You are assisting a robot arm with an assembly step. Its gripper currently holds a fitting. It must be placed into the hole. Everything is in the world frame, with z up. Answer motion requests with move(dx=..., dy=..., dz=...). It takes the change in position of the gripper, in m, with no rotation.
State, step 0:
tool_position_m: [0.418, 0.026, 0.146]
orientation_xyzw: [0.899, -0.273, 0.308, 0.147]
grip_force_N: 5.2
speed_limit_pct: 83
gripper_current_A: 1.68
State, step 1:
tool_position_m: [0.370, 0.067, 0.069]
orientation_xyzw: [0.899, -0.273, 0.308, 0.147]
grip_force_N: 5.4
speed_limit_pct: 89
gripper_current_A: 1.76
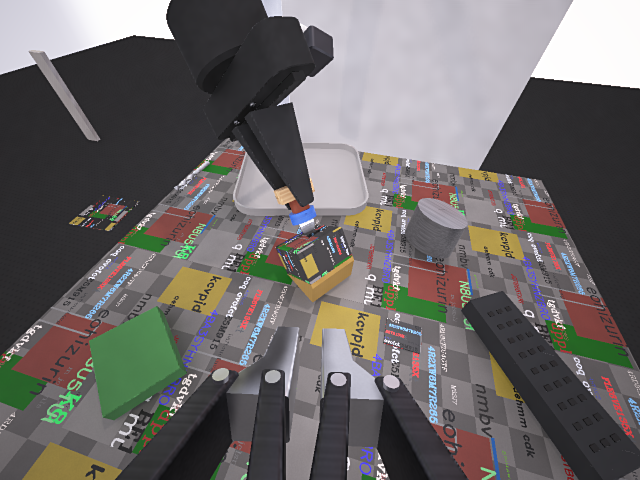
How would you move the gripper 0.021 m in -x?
move(dx=-0.021, dy=0.000, dz=0.000)

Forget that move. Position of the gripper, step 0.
[0.418, 0.026, 0.146]
